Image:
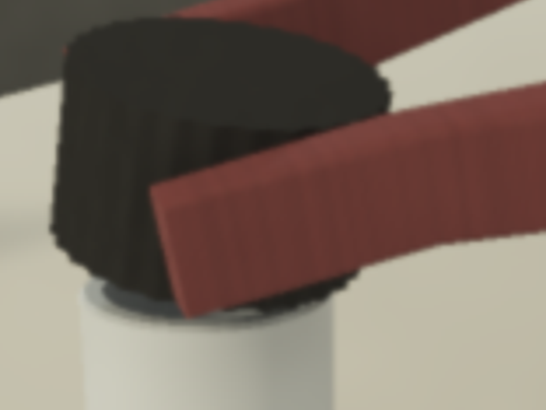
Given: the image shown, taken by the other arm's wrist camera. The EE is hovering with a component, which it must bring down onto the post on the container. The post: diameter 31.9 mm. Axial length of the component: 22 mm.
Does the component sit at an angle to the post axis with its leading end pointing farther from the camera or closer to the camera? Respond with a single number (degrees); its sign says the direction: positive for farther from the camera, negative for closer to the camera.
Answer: 7.5
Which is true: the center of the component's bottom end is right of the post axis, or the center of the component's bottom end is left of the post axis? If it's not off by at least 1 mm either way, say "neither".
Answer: neither
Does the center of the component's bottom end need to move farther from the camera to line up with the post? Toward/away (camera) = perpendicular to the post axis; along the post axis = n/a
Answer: Yes
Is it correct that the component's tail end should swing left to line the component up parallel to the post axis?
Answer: Yes
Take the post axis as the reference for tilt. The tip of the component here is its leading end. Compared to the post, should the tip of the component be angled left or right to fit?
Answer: Right.
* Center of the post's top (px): (205, 285)
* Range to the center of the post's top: 22.7 cm
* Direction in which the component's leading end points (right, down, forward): [-0.11, 0.87, 0.47]
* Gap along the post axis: 7 mm
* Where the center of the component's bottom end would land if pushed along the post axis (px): (208, 293)
